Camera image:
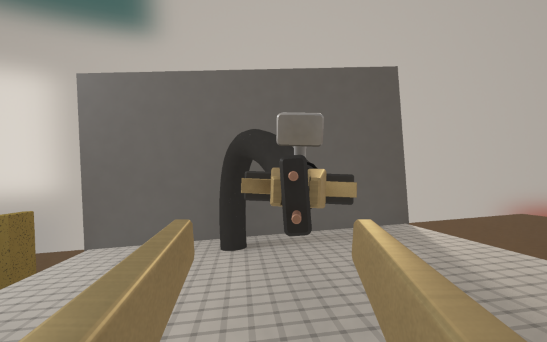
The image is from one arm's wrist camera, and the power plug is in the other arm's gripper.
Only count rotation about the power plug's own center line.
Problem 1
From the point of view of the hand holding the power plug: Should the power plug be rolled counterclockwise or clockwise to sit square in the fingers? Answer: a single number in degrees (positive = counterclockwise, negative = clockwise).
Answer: 6

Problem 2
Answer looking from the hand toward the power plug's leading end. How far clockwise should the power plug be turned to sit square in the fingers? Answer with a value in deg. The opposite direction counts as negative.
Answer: -6

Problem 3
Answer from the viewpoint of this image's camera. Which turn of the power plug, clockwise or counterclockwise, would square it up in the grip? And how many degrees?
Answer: 6 deg clockwise

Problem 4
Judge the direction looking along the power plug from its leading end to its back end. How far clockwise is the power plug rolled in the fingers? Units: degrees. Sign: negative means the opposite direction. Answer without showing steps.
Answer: -6
